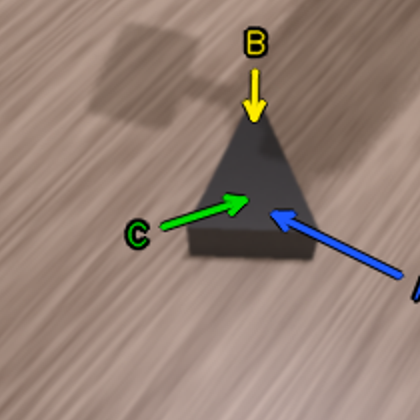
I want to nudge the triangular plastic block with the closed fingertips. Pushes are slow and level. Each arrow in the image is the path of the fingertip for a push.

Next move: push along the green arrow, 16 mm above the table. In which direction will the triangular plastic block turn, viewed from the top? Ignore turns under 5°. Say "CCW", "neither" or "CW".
CCW
